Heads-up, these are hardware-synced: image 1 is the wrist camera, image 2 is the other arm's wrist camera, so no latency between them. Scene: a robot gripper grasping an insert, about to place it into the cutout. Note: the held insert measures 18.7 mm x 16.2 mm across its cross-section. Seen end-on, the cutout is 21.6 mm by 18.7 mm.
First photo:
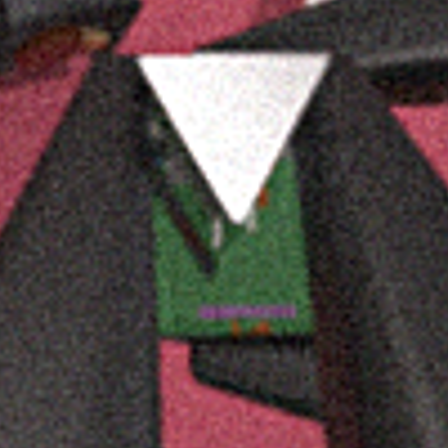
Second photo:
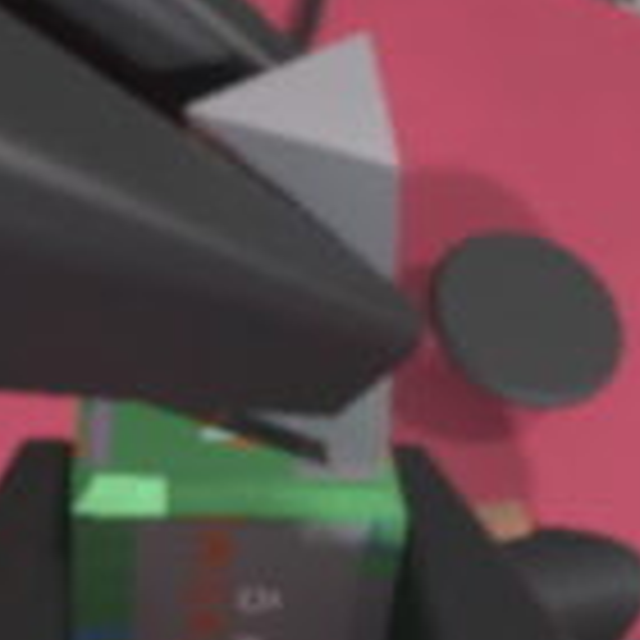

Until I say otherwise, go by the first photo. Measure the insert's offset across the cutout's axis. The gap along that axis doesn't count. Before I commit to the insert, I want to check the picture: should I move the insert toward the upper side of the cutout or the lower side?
Move it toward the lower side in the picture.
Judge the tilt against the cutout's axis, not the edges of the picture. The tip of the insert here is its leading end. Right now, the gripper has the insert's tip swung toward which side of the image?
Left
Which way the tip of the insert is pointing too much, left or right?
It points too much to the left.
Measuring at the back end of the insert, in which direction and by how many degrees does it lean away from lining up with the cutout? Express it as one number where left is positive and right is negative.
-15.3°
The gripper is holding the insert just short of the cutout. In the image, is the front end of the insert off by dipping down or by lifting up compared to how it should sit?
up
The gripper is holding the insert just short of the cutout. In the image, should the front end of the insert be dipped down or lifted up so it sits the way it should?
down
